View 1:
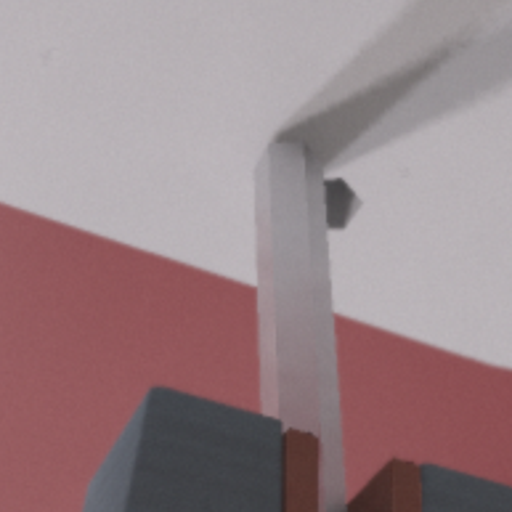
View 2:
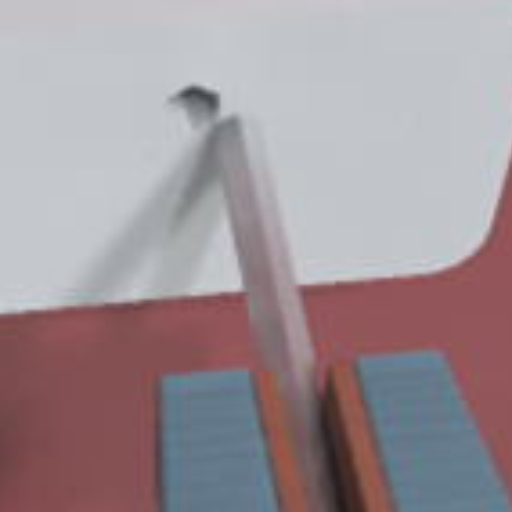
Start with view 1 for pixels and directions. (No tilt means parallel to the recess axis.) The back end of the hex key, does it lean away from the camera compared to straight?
No

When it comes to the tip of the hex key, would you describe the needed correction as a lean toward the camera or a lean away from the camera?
Toward

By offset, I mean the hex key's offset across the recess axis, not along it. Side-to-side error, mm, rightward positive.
-2.3 mm

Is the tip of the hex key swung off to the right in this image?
No.

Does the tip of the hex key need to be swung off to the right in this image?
Yes.

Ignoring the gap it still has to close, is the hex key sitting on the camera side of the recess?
Yes
